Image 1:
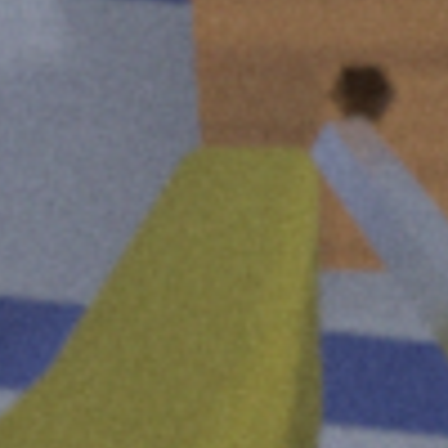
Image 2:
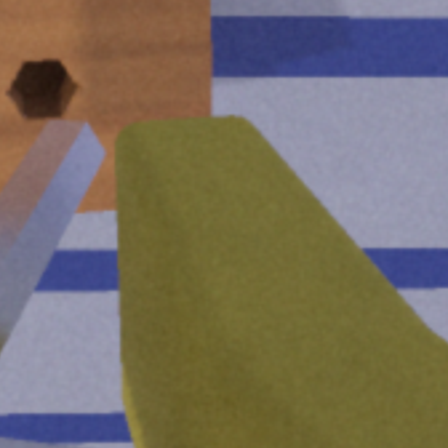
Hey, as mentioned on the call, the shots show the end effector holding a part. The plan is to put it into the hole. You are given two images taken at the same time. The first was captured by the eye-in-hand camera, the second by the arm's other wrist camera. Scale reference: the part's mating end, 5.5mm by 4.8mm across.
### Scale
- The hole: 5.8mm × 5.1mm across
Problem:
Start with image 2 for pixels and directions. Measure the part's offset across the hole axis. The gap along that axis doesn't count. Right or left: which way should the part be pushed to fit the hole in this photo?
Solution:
It should be pushed to the left.
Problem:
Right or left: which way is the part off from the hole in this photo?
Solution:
It's off to the right.
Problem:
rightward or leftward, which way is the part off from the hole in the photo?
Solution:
rightward
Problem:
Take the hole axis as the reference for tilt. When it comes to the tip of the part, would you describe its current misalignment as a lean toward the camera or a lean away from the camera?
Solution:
Away
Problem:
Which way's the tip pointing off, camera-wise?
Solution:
Away from the camera.
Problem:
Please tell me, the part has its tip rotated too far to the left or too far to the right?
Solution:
Too far to the right.
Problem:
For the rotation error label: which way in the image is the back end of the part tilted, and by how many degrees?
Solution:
Left, 18°
